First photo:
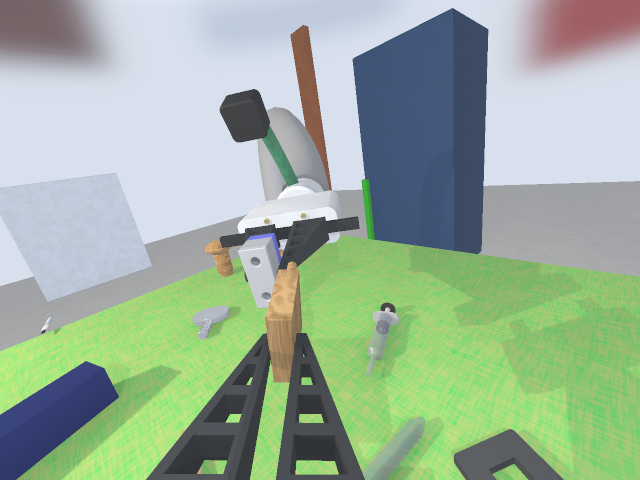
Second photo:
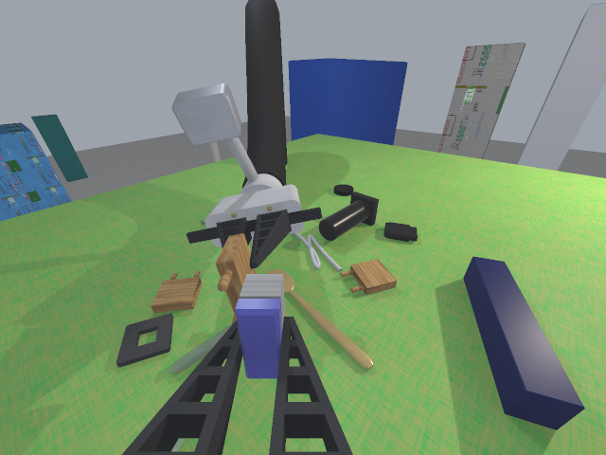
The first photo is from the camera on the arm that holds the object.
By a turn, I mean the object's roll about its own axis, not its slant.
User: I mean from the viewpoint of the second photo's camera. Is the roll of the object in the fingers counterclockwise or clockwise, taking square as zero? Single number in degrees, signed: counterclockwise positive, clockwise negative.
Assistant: 0.0
